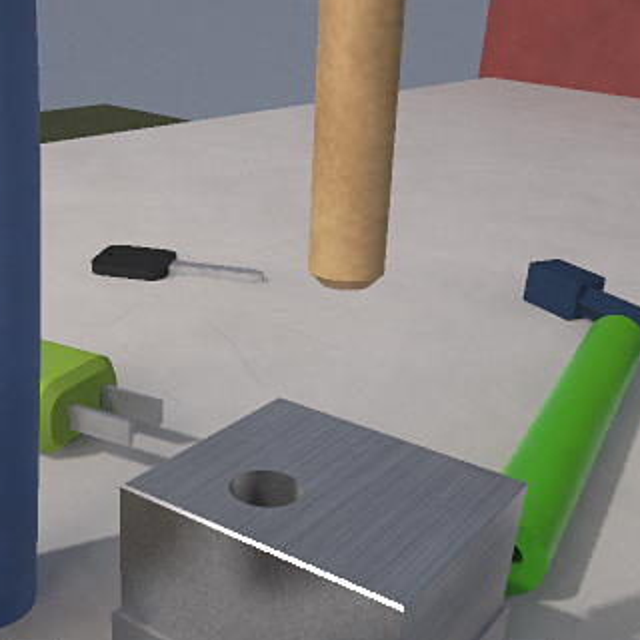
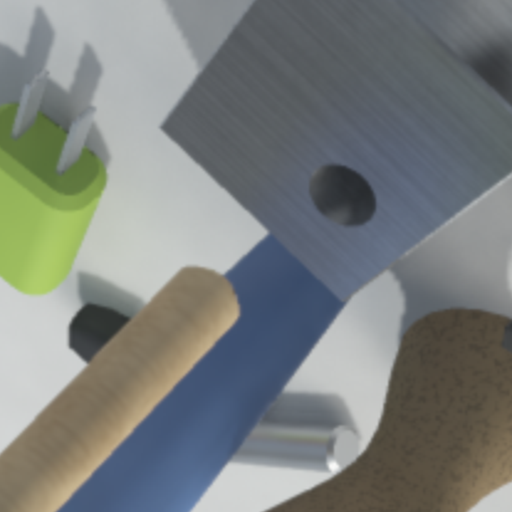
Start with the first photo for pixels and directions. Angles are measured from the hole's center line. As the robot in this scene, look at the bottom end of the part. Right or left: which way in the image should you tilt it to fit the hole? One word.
left
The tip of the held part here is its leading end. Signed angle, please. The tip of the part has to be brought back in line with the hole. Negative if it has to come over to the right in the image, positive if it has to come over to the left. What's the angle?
2.1°
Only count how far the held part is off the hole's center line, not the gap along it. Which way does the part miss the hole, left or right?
right
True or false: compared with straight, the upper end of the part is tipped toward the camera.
False
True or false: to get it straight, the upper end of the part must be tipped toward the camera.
True
